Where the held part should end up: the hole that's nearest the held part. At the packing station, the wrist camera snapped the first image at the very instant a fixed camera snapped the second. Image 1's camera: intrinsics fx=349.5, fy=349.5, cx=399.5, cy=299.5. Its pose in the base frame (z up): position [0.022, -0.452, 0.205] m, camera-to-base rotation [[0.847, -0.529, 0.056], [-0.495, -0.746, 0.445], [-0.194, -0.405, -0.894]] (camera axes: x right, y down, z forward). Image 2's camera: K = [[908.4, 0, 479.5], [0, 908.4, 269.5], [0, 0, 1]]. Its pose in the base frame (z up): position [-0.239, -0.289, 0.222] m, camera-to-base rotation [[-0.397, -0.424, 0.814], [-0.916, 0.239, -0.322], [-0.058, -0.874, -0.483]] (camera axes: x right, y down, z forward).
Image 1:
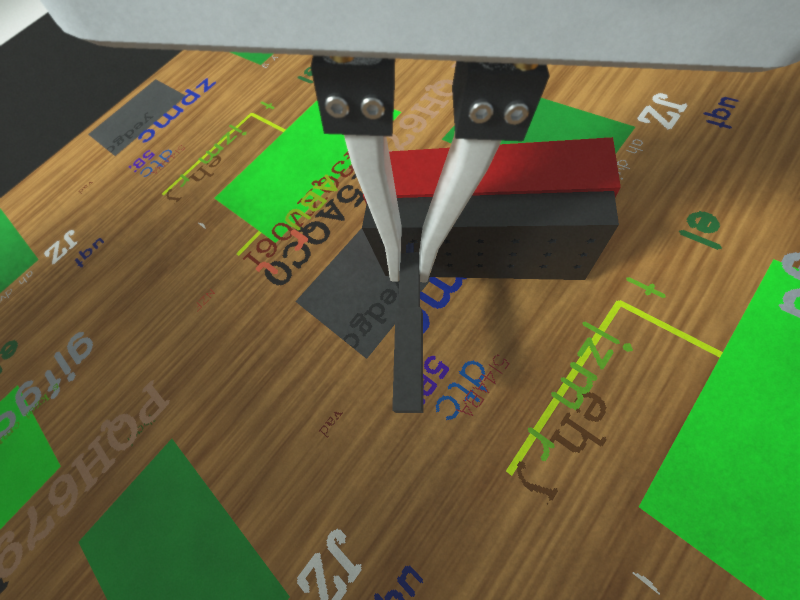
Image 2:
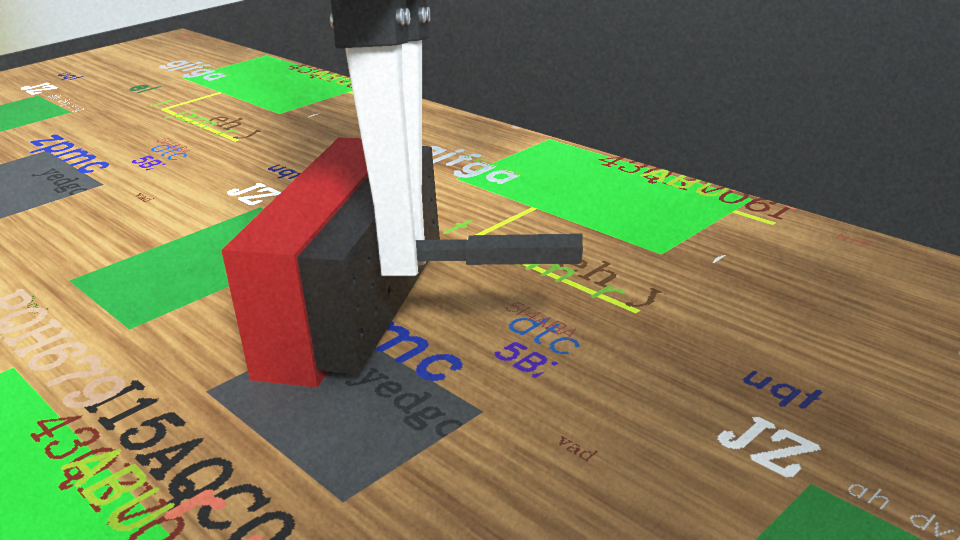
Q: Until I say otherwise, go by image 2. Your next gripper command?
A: Swing the held part's rear end 4 deg down in the image and 5 deg closer to the camera, pivoting on its tip. Shift the held part 3 mm down in the image and 3 mm farther from the camera. Then push it straight in.
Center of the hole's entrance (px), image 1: (414, 241)
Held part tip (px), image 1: (410, 244)
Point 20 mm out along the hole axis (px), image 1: (409, 279)
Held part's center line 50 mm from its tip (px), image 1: (408, 348)
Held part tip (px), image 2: (377, 251)
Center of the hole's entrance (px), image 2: (369, 258)
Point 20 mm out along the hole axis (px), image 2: (420, 262)
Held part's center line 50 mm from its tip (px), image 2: (513, 249)
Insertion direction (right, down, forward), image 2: [-0.97, -0.07, 0.24]
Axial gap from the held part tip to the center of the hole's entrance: 4 mm
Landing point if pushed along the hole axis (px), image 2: (367, 250)
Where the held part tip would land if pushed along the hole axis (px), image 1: (411, 237)
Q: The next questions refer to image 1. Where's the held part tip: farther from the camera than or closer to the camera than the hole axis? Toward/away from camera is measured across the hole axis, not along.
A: Closer
